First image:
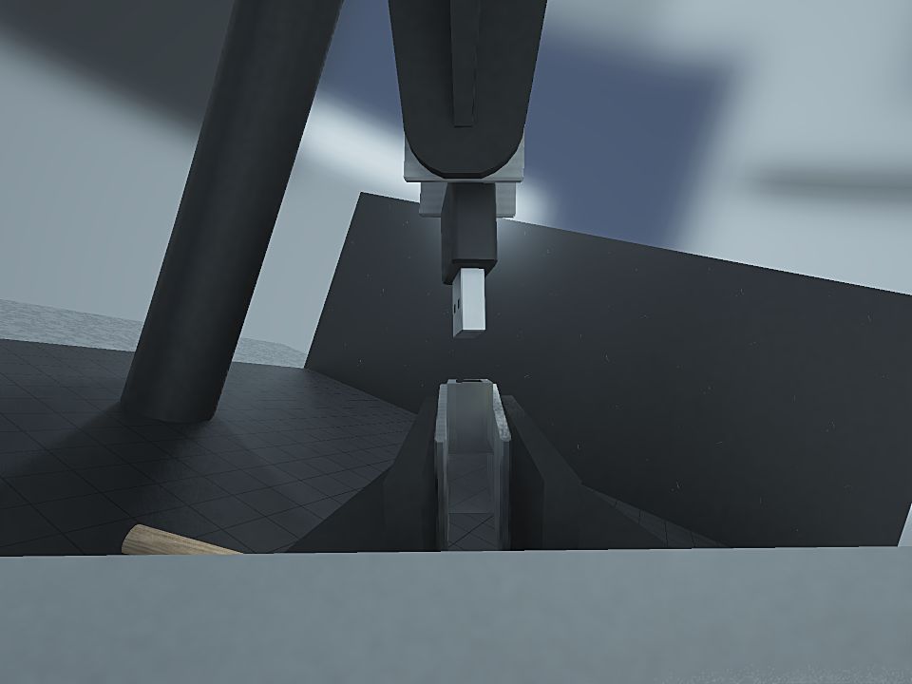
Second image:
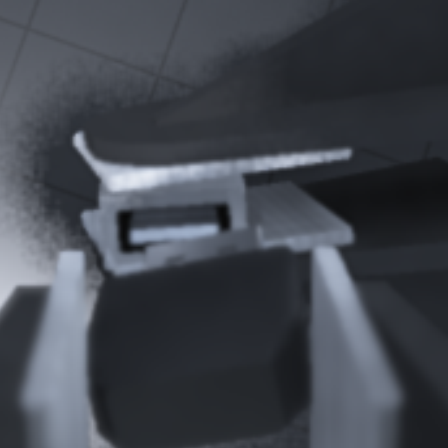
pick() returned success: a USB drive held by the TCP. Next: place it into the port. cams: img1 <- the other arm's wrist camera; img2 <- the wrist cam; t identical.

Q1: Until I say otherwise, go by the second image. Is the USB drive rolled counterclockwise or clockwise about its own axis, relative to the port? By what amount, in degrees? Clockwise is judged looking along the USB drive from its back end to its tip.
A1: counterclockwise, 8°
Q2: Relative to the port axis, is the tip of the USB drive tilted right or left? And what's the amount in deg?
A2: right, 4°
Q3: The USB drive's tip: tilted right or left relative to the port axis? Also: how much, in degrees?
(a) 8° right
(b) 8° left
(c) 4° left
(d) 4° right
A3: d
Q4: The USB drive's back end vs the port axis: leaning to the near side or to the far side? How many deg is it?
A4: 0°
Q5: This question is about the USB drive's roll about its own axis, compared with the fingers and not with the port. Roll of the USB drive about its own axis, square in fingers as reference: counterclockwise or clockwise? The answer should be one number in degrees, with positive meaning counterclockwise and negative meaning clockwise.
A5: 12
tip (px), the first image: (468, 334)
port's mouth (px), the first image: (468, 380)
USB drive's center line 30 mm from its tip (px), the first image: (465, 188)
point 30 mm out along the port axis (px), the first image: (466, 234)
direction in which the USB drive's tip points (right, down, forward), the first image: [0.02, 0.99, -0.10]
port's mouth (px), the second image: (174, 228)
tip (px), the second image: (207, 255)
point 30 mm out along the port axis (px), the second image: (177, 340)
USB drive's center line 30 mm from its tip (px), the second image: (196, 388)
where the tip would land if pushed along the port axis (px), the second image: (204, 226)
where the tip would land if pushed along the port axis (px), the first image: (469, 381)
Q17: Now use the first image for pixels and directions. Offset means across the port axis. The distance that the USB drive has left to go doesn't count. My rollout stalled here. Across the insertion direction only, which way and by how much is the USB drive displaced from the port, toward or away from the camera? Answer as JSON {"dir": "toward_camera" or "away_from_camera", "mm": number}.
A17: {"dir": "toward_camera", "mm": 3}
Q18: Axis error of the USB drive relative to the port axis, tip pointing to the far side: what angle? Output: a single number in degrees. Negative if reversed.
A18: -4
